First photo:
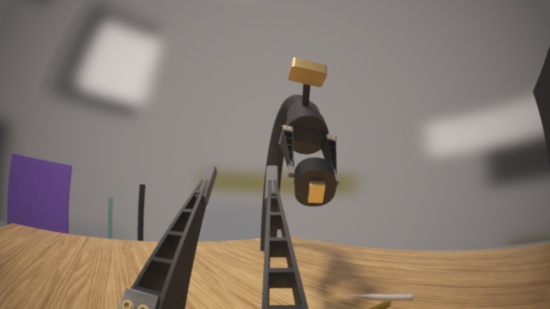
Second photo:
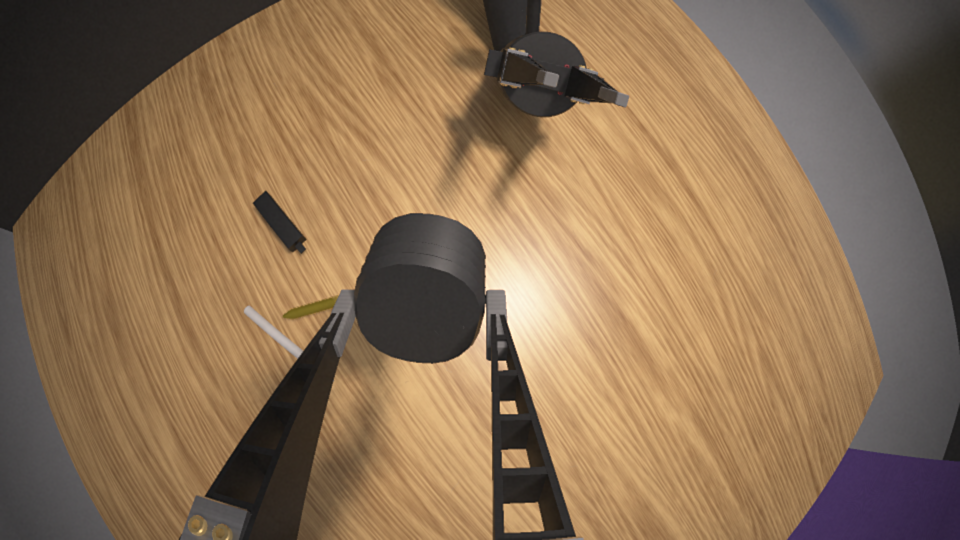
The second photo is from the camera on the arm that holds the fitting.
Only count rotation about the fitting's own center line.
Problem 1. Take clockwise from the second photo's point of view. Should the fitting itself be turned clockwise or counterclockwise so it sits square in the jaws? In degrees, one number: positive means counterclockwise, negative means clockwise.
11.7

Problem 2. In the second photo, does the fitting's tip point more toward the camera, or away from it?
Away
